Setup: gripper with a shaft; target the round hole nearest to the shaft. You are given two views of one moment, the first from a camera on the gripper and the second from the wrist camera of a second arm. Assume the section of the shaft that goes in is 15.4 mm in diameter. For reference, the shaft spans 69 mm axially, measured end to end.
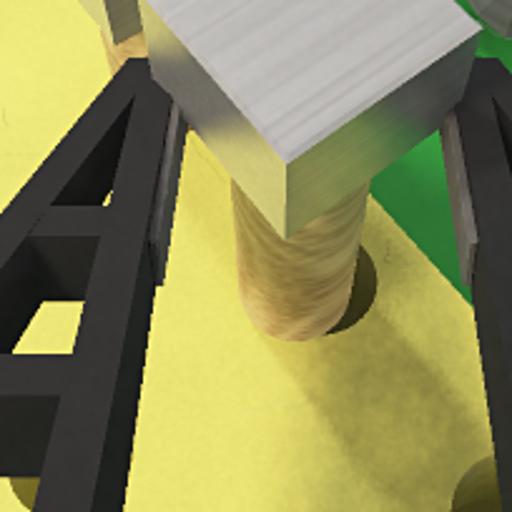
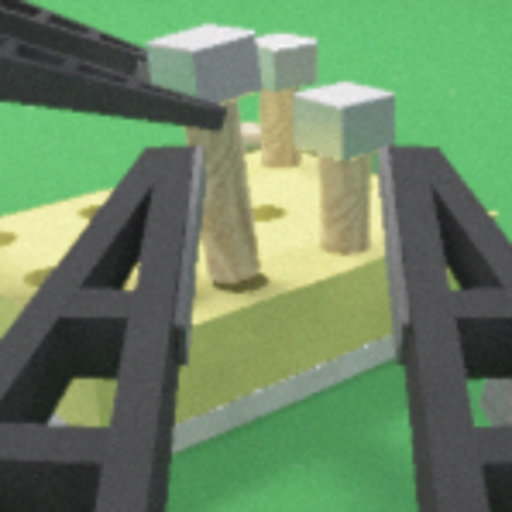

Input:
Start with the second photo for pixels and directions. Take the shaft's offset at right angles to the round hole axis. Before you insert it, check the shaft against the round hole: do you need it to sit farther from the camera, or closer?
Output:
Closer

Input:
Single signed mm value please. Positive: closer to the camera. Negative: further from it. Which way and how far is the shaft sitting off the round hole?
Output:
-3.6

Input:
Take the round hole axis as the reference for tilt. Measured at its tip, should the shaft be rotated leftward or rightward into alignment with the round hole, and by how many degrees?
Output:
Leftward, 5.1°

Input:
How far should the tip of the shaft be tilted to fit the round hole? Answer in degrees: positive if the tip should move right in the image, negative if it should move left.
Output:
-5.1°

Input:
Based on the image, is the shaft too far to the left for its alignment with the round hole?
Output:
Yes

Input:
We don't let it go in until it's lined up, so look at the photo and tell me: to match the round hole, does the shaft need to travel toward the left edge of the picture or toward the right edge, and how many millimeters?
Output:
Toward the right edge, 1.6 mm

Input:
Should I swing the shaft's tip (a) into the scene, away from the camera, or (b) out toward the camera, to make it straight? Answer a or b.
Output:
b

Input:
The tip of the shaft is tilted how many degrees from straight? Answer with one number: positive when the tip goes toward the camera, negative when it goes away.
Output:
-1.7°

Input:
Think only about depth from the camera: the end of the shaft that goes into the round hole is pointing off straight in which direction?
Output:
Away from the camera
